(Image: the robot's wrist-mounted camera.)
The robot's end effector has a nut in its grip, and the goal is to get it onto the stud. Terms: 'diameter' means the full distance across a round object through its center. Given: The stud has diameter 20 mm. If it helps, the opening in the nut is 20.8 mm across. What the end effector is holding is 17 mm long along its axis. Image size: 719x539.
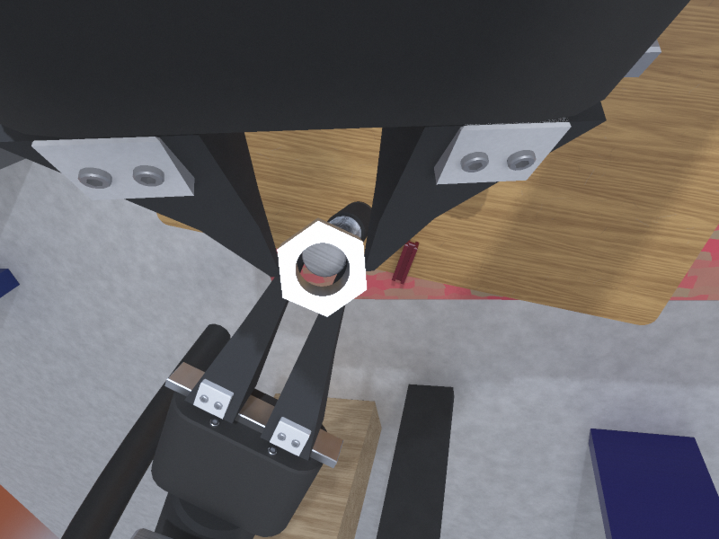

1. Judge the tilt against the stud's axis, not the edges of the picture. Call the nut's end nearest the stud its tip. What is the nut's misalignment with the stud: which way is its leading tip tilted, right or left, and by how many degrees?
Left, 12 degrees
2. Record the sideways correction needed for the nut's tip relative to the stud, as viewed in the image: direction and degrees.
Right, 12°
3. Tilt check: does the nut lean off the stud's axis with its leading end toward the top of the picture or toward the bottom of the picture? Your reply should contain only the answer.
Down
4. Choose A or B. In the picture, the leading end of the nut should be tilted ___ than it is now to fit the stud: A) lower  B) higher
B
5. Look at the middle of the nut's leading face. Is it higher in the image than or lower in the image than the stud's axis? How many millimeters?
2.1 mm lower
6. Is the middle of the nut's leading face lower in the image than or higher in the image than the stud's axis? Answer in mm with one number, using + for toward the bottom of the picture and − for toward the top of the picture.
2.1
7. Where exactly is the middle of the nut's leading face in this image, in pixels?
(322, 262)
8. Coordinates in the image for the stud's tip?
(323, 255)
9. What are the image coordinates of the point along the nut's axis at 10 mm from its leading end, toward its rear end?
(322, 266)
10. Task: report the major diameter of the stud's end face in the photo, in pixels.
43
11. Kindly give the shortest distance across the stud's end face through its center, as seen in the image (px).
41
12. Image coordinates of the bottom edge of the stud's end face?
(324, 276)
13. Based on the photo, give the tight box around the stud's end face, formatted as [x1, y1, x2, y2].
[302, 234, 344, 276]
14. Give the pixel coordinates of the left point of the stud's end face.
(302, 254)
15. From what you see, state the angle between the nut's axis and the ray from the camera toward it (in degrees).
10
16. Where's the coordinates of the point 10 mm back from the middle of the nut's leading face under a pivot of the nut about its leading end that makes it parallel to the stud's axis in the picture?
(317, 267)
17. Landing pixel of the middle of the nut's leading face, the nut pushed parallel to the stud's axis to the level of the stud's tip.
(324, 260)
